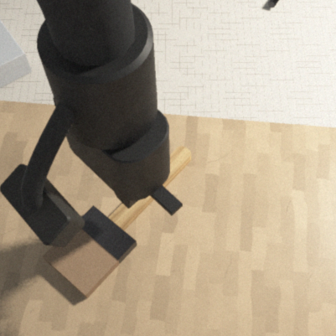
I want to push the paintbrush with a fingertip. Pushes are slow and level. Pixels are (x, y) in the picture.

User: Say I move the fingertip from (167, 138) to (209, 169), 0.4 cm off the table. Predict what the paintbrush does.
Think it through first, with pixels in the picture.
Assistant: In the picture, it goes mostly right.
The center of mass is at (113, 226).
The push's line passes above the center of mass.
Pushing right, above the center of mass, turns it clockwise.
Answer: It slides, and turns clockwise by about 20° (seen from above).
